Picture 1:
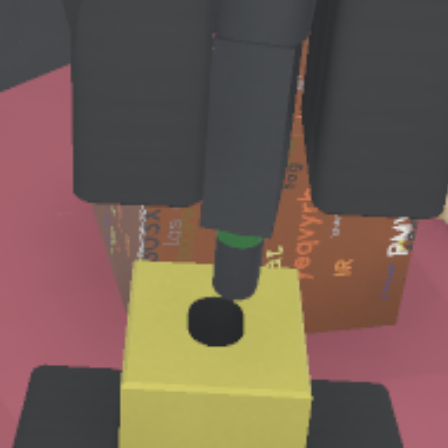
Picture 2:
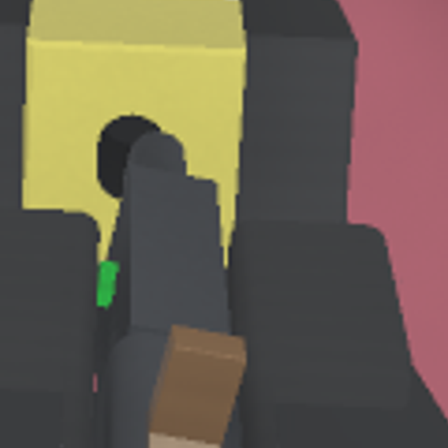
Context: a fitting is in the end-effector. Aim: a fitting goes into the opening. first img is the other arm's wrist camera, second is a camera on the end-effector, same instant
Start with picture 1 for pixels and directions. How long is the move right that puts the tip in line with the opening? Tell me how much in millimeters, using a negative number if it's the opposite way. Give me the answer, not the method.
-1.5

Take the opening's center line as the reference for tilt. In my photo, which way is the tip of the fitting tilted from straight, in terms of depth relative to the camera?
Away from the camera

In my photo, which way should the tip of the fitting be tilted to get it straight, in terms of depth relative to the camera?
Toward the camera

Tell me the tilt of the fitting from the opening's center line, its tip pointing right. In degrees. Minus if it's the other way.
-0.9

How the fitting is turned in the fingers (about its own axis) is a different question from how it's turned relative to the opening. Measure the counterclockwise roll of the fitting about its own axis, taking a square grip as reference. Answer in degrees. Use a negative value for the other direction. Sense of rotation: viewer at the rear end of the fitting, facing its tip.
-9.9

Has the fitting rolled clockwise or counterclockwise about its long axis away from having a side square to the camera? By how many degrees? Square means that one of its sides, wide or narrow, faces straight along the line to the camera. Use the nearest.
Clockwise, 5.2°

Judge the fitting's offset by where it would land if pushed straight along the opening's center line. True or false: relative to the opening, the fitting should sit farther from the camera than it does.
False

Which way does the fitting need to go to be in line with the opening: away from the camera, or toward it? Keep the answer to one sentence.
It needs to go toward the camera.

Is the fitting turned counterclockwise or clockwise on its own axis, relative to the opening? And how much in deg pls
Clockwise, 9.9°
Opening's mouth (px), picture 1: (215, 321)
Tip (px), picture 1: (236, 279)
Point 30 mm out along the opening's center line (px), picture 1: (238, 7)
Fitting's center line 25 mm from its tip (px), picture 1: (262, 25)
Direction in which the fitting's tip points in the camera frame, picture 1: [-0.03, 0.82, 0.57]
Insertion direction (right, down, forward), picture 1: [-0.02, 0.86, 0.52]
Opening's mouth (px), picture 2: (131, 158)
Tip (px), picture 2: (154, 166)
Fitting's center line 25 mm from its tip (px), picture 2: (160, 394)
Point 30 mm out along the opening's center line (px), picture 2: (127, 404)
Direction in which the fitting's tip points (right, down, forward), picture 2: [0.03, -0.39, 0.92]
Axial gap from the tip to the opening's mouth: 3.7 mm
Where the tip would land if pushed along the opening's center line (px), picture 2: (153, 142)
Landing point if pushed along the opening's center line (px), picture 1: (233, 312)
